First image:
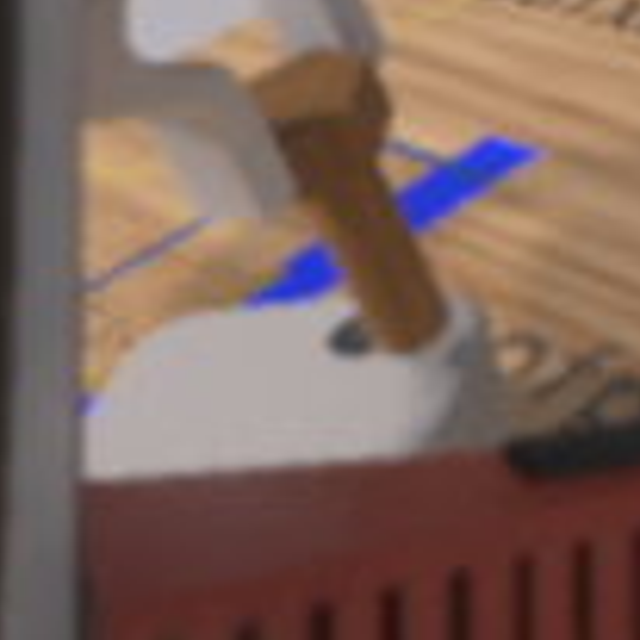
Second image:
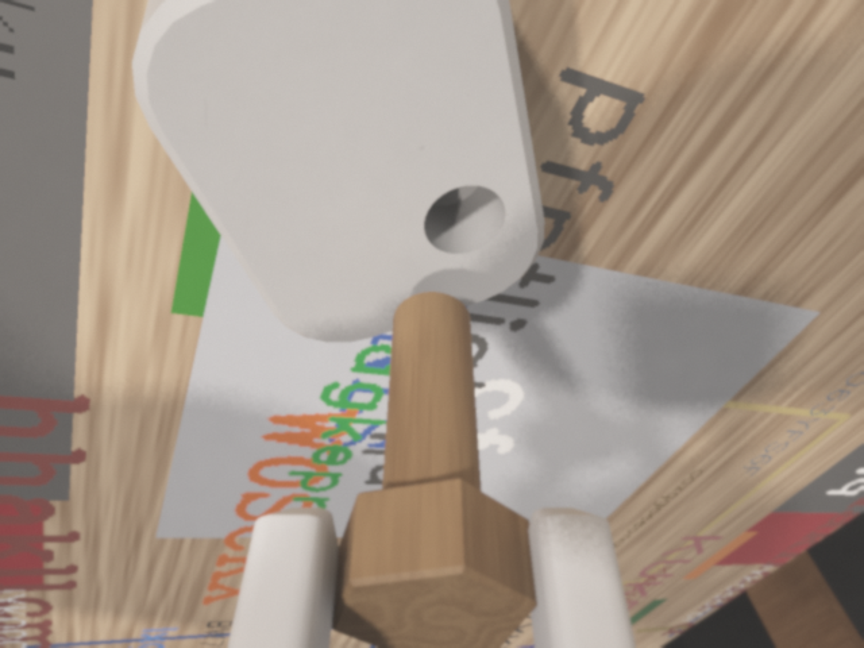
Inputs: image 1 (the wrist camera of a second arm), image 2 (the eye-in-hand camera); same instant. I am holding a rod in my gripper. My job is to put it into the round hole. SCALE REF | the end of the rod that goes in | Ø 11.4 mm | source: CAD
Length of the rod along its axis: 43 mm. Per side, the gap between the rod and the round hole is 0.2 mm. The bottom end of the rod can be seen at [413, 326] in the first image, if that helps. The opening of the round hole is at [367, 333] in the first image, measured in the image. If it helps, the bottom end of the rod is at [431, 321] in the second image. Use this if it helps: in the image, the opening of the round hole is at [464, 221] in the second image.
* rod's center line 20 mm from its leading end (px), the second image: [431, 430]
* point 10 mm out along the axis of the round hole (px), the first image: [351, 276]
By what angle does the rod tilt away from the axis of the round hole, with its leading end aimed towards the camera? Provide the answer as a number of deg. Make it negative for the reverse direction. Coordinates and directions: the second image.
-6
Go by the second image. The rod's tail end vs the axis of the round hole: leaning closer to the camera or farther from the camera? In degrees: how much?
6° closer
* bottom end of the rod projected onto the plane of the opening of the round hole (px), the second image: [423, 292]
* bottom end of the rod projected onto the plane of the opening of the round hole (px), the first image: [423, 363]
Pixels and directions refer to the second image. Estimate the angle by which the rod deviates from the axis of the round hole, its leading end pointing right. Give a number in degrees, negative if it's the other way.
10
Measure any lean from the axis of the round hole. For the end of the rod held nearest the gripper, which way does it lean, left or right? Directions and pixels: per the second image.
left
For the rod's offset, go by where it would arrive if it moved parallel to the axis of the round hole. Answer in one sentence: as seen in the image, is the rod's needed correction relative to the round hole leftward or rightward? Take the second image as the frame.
Its needed correction is rightward.
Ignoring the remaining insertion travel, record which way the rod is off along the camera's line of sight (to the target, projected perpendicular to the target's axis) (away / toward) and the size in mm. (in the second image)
Away, 10.6 mm
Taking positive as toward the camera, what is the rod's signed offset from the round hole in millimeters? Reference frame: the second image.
-10.6 mm
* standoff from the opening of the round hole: 6.4 mm
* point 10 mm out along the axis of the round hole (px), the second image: [483, 267]
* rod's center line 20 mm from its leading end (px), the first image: [361, 224]
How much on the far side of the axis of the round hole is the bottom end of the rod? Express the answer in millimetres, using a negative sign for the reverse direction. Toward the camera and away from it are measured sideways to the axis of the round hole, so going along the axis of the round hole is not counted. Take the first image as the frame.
-12.3
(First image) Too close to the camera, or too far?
Too close.
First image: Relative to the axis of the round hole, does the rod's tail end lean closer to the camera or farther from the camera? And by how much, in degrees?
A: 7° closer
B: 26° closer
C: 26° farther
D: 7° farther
A
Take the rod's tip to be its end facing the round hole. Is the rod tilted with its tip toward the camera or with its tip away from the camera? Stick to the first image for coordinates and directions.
It's tilted 7° with its tip away from the camera.
